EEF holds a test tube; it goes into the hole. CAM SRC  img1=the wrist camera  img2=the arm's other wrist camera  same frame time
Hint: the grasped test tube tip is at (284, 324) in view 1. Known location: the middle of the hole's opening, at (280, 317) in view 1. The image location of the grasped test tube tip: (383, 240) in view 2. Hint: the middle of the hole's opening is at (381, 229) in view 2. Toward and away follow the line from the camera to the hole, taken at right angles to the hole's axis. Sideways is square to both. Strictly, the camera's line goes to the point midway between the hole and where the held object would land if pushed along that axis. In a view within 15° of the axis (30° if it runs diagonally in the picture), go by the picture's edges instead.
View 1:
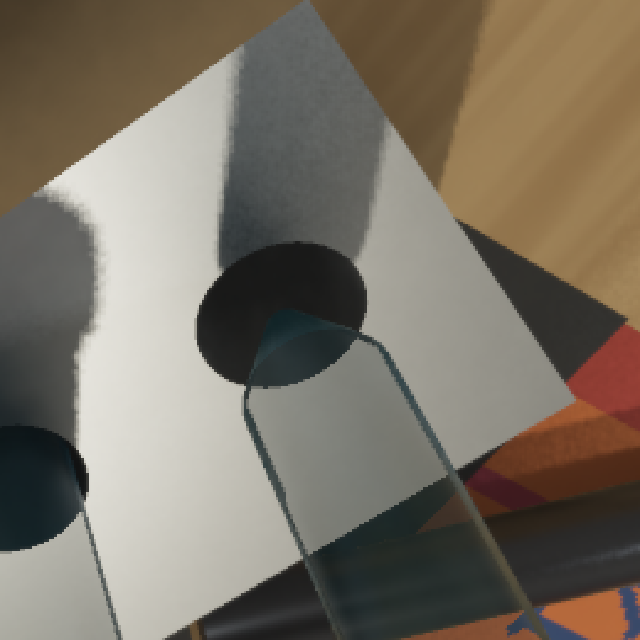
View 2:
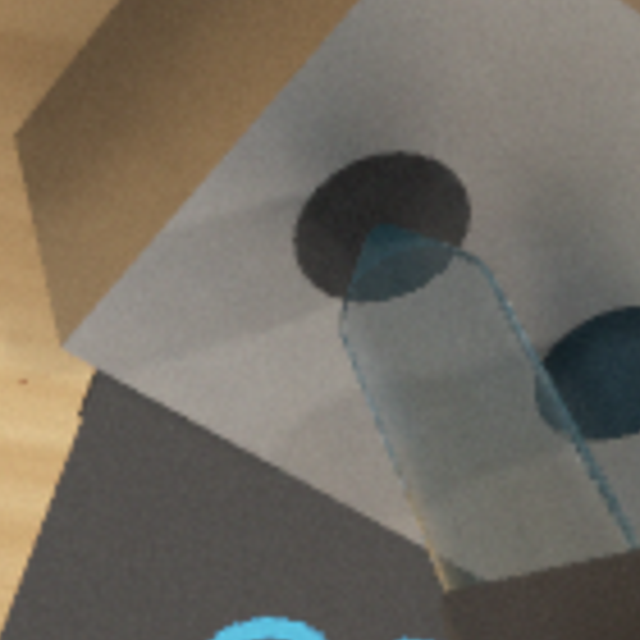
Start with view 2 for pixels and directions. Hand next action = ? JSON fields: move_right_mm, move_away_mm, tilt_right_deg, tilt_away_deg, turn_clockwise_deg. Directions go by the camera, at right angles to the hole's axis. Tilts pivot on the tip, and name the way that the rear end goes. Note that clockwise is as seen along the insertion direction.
{"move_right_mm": 0.2, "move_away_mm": 0.0, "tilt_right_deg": 0, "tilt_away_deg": 0, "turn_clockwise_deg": 0}

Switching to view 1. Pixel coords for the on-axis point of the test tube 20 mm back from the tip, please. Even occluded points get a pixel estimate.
(368, 495)

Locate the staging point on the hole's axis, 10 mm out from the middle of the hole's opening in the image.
(319, 396)

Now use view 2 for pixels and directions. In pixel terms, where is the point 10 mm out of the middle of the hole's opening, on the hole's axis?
(421, 311)

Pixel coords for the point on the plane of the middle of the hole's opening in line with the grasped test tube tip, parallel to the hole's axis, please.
(379, 230)

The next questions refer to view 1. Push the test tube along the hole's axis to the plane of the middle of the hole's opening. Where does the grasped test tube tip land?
(280, 315)
